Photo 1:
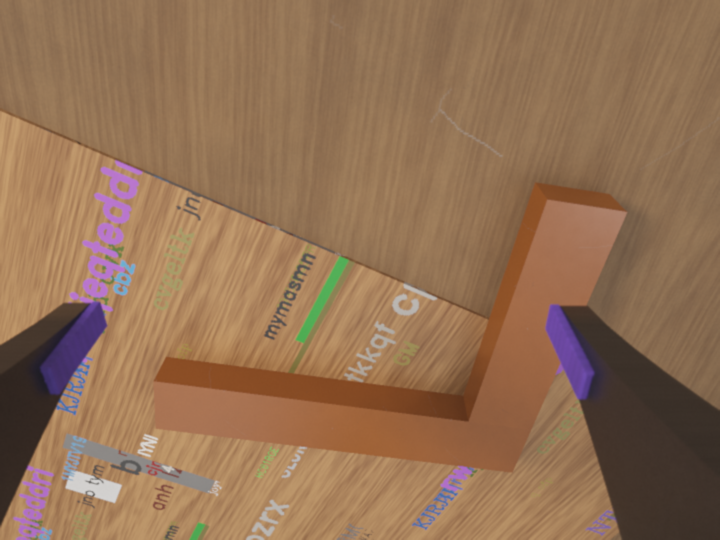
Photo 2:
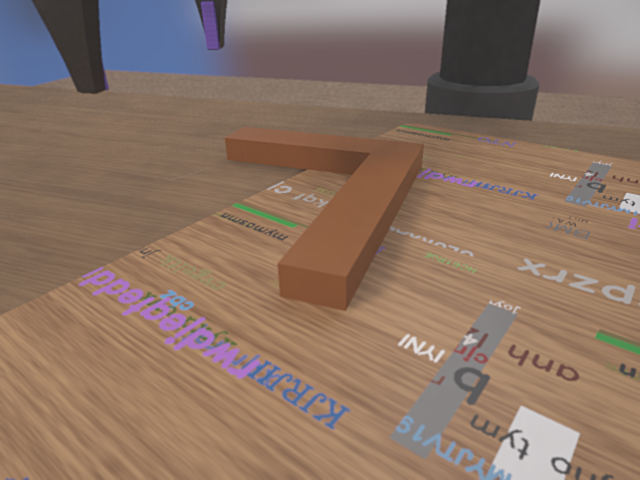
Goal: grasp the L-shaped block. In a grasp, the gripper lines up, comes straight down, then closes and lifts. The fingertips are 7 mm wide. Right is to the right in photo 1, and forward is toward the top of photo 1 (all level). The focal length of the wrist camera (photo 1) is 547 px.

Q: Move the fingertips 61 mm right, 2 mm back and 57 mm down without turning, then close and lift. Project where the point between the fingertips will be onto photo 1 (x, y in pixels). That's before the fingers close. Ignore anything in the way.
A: (535, 214)

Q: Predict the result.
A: It's held firmly, and lifts cleanly.
